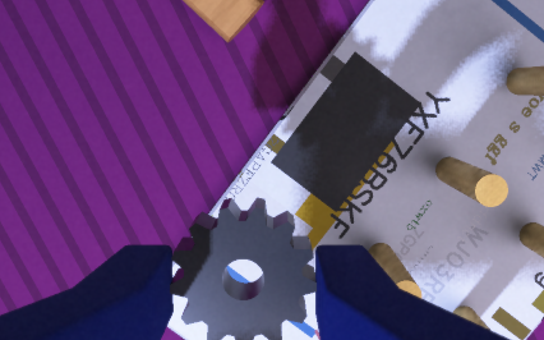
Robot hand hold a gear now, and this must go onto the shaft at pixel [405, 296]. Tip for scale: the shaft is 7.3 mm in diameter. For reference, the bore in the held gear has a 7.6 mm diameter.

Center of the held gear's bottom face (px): (245, 264)
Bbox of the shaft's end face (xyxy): [389, 280, 421, 311]
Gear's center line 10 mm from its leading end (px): (243, 276)
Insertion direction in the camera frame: [0.00, -0.17, 0.99]

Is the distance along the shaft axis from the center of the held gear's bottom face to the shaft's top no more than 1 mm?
No
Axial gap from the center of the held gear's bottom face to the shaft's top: 22.3 mm
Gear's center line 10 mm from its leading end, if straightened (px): (243, 276)
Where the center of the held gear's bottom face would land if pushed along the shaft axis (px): (249, 241)

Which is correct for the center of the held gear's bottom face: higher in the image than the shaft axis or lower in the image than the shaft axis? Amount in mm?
Higher, 12.6 mm

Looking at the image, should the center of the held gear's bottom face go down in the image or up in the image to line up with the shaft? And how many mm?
Down, 12.6 mm

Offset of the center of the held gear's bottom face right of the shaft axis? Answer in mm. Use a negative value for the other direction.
-35.2

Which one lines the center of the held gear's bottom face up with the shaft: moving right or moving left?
Right
